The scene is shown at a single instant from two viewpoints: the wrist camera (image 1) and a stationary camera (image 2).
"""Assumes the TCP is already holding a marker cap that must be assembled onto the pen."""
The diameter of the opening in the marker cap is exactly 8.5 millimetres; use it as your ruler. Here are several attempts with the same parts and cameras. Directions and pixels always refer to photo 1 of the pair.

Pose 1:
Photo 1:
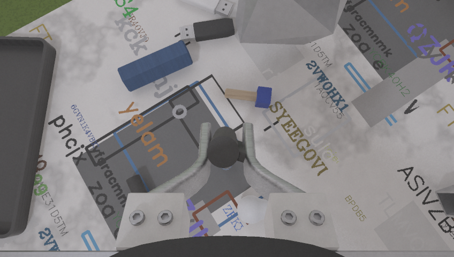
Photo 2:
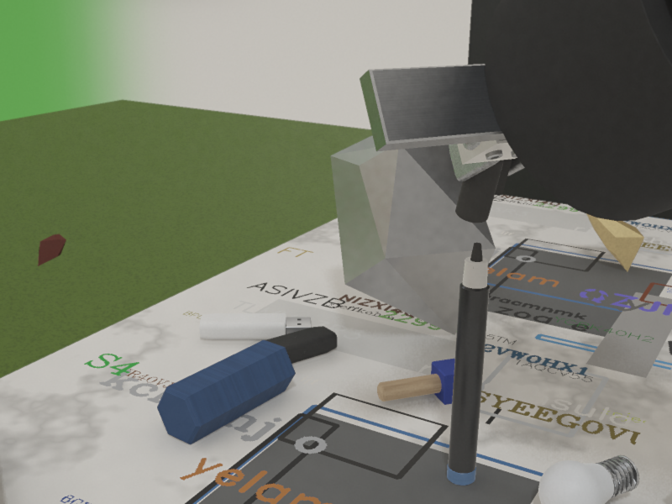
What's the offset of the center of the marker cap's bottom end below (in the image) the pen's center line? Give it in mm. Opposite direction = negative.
-4.0
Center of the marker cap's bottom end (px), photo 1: (225, 137)
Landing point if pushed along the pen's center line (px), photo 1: (225, 140)
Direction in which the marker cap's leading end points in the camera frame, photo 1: [0.01, -0.09, 1.00]

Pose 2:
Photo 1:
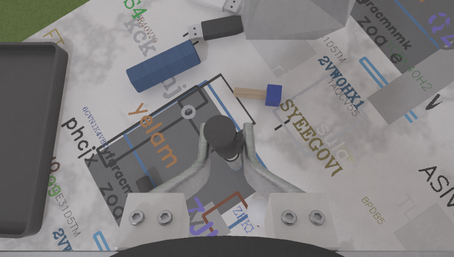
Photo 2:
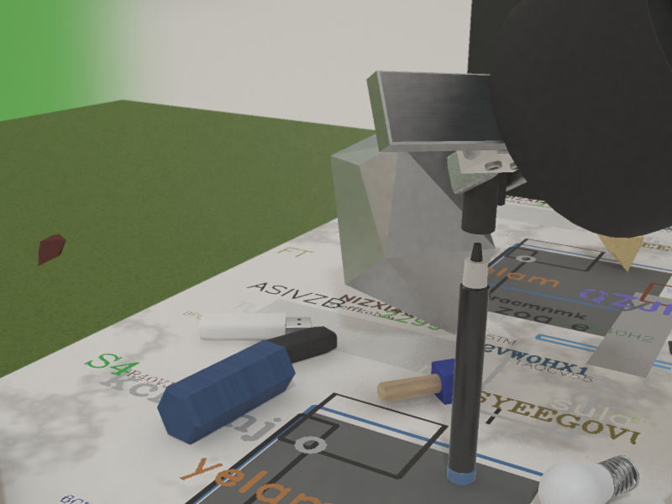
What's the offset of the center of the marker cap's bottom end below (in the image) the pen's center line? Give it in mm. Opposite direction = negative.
0.0
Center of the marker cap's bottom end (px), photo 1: (227, 147)
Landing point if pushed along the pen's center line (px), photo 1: (228, 149)
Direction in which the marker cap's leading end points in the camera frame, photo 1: [0.07, 0.20, 0.98]

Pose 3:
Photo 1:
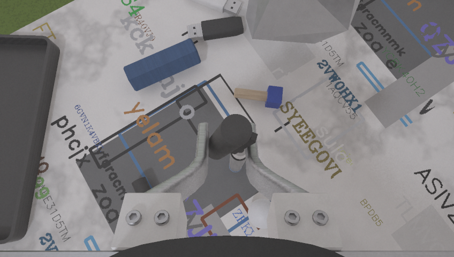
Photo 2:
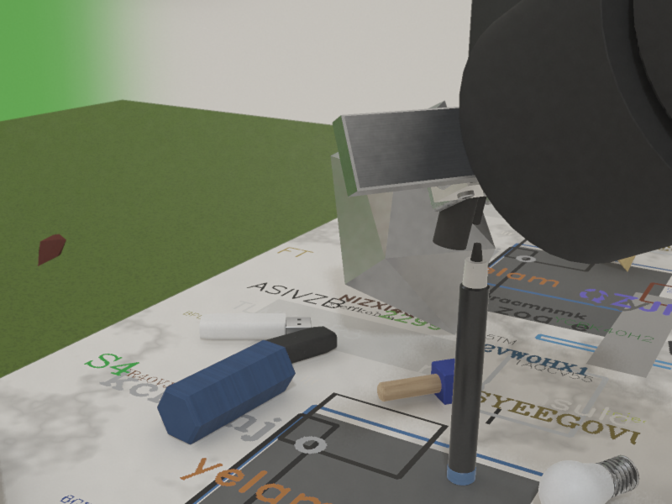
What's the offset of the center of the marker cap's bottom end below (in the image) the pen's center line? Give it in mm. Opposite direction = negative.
0.8
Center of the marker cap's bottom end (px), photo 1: (216, 148)
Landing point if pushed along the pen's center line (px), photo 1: (216, 148)
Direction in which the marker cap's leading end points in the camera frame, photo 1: [-0.20, 0.22, 0.96]

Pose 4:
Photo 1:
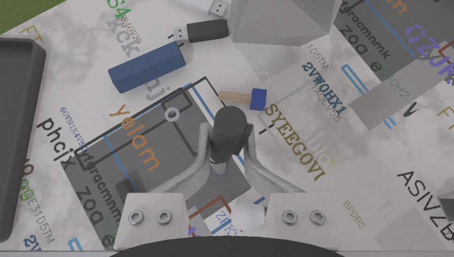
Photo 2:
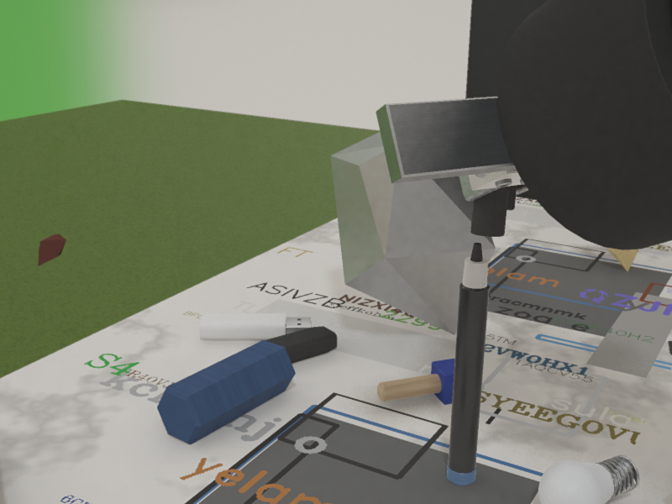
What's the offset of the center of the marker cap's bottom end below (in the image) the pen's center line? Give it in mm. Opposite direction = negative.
1.2
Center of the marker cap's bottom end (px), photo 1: (220, 152)
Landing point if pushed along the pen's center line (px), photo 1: (220, 153)
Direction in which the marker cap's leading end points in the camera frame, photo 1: [-0.11, 0.33, 0.94]

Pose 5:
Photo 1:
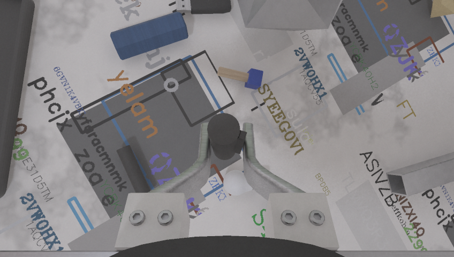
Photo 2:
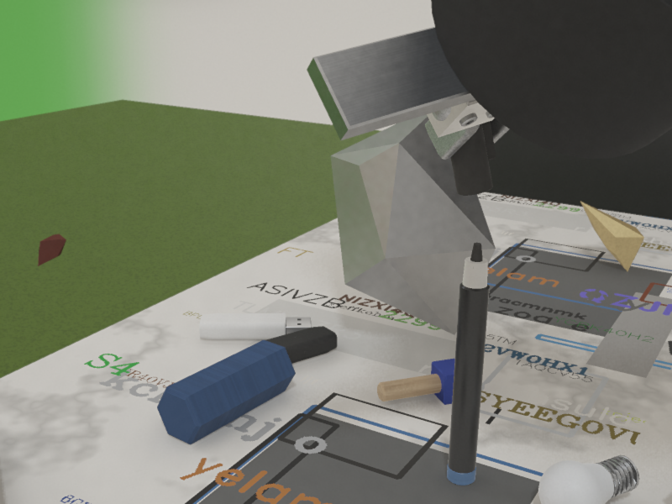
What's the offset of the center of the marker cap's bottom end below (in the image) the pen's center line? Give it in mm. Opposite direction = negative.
8.2
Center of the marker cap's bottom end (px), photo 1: (224, 148)
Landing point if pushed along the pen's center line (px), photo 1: (218, 148)
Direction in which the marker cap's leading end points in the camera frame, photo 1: [0.00, 0.23, 0.97]

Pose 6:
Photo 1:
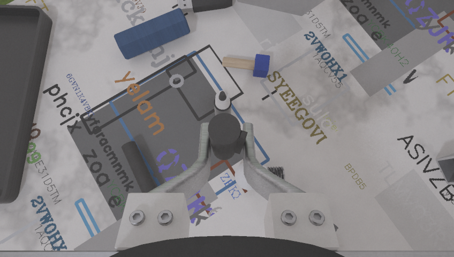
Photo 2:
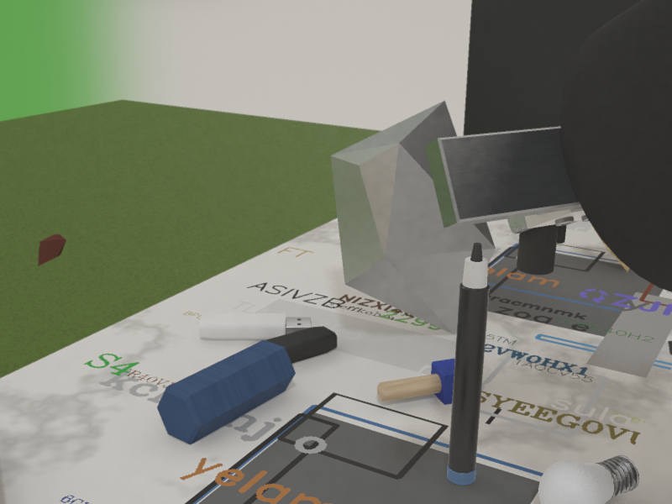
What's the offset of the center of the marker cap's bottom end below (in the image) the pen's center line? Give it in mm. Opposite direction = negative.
26.9
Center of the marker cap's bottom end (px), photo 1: (224, 148)
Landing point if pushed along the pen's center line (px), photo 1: (224, 148)
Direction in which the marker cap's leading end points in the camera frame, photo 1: [-0.01, 0.23, 0.97]
